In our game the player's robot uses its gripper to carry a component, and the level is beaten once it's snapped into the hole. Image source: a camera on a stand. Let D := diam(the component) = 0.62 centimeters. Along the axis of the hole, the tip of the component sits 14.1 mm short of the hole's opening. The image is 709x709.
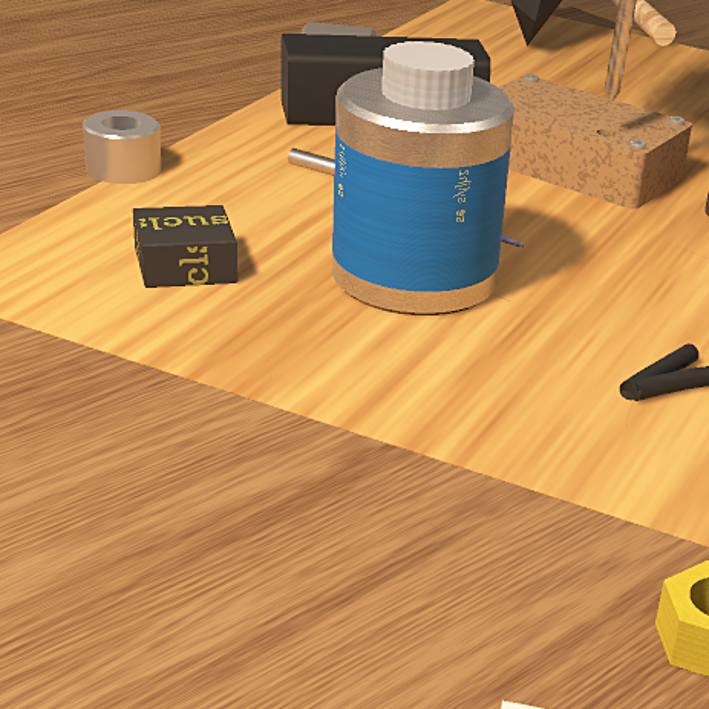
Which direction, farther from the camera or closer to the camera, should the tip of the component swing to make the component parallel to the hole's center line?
farther
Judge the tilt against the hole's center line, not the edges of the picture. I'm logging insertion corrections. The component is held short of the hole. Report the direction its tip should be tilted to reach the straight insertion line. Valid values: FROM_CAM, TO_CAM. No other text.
FROM_CAM
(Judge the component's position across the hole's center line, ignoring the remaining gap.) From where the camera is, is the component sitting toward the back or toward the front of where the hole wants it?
front
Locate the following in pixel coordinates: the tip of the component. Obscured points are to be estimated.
x=610, y=100
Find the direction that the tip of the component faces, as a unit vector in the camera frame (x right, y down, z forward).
[-0.14, 0.85, 0.51]
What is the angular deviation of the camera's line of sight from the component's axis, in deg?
76 deg
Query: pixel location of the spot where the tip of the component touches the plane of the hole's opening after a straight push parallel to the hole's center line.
x=605, y=136
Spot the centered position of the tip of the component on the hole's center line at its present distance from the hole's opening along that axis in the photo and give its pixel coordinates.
x=611, y=97
